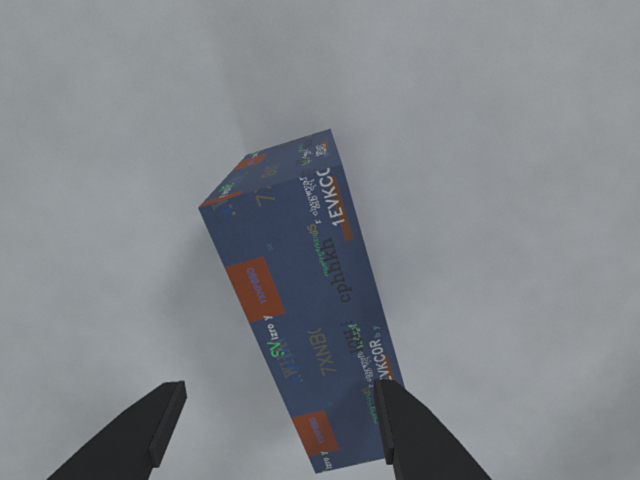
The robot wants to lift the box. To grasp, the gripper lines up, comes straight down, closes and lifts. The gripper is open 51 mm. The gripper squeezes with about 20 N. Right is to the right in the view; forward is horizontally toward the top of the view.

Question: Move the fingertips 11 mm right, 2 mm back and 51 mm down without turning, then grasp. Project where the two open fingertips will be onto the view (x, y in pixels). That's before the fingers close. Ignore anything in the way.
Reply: (255, 297) and (384, 296)

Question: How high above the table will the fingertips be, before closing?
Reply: 27 mm

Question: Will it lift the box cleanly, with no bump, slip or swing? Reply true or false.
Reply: true
